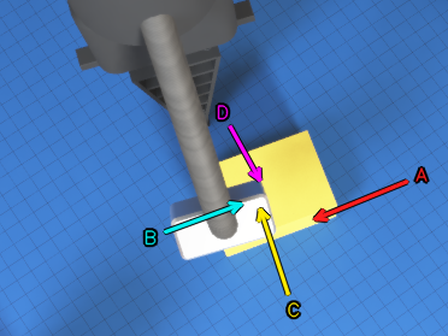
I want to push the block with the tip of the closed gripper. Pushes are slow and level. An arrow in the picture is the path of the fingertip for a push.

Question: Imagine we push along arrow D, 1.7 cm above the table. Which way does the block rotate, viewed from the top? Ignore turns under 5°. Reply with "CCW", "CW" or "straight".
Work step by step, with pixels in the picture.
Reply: The push goes from (230, 126) to (259, 179).
In the picture, it goes mostly down.
The center of mass is at (266, 194).
The push's line passes through the center of mass.
Pushing down, through the center of mass, slides it with almost no turn.
Answer: straight
